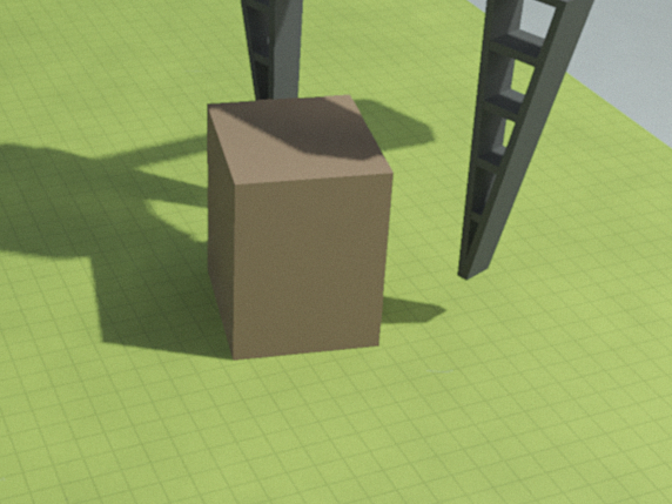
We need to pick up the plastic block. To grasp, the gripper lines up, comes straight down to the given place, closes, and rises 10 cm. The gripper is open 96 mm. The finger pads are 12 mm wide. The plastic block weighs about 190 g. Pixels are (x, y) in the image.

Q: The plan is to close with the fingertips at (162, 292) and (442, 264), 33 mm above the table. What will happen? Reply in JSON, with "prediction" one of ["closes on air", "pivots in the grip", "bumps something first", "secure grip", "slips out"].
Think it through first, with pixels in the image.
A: Way in: clear.
The fingers overlap it by 37 mm from their tips.
Width at the pads: 52 mm
Once gripped, the pads press on it head-on.
Weight: about 190 g
Center of mass: (292, 224), 29 mm horizontally from the middle of where it's gripped
The pads can hold that.
Answer: {"prediction": "secure grip"}
